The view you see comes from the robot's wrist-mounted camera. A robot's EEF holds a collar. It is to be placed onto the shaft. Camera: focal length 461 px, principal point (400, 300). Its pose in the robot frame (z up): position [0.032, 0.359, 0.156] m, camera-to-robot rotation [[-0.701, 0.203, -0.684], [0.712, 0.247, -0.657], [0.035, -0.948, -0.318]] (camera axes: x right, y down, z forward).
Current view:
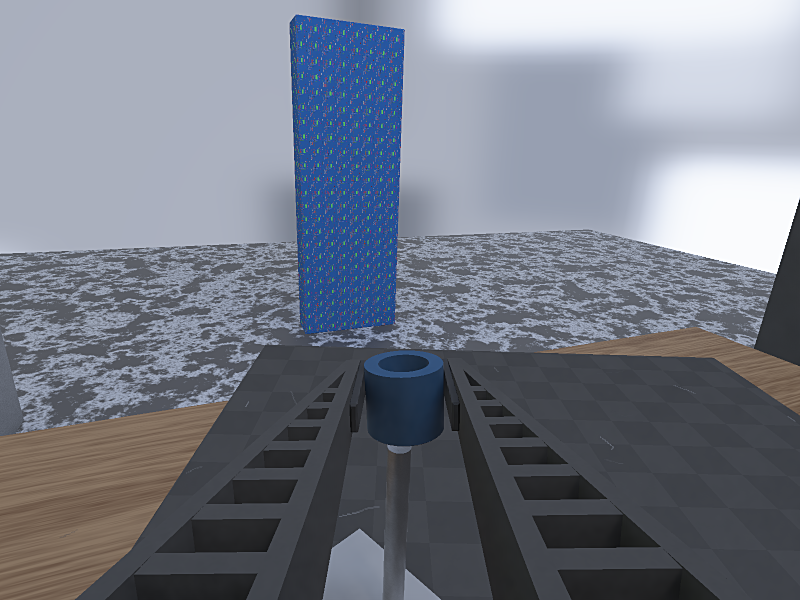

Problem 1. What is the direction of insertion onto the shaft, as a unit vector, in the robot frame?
[0.00, 0.00, -1.00]
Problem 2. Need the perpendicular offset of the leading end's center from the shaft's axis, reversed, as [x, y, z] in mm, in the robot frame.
[-0.7, -2.8, 0.0]
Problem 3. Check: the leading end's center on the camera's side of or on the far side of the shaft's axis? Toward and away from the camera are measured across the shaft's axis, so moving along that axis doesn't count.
Camera's side
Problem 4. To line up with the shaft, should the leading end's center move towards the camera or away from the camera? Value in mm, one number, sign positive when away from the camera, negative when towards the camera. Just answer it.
2.4
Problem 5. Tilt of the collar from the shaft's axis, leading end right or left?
Right
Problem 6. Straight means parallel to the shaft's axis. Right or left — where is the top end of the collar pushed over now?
It is pushed over to the left.
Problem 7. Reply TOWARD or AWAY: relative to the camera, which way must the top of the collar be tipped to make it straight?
TOWARD
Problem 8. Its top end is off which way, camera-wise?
Away from the camera.
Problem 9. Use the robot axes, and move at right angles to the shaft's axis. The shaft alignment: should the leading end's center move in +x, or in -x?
-x
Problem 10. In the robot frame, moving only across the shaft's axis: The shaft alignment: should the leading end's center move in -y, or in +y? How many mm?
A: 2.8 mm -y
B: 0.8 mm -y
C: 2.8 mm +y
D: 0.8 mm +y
A
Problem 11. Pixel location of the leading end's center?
(405, 427)
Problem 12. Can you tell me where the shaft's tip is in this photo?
(399, 446)
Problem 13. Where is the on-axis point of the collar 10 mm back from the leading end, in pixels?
(404, 393)
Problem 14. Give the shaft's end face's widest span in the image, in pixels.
24
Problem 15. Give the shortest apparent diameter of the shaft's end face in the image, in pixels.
15
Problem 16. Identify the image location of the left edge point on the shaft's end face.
(387, 445)
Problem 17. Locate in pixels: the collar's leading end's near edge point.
(404, 447)
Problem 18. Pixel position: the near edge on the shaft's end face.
(399, 453)
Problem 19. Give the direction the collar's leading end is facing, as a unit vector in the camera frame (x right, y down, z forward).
[0.03, 0.98, 0.21]
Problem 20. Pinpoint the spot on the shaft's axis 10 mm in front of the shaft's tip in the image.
(400, 416)
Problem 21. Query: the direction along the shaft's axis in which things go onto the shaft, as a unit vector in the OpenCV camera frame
[-0.04, 0.95, 0.32]
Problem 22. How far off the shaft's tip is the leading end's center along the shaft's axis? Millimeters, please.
8.1 mm
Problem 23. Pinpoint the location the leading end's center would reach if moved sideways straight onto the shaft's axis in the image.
(400, 422)
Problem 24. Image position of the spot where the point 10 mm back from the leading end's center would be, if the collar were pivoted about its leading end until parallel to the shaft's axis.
(407, 395)
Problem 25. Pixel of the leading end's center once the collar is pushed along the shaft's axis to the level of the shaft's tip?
(404, 451)
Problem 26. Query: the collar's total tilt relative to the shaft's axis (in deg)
8
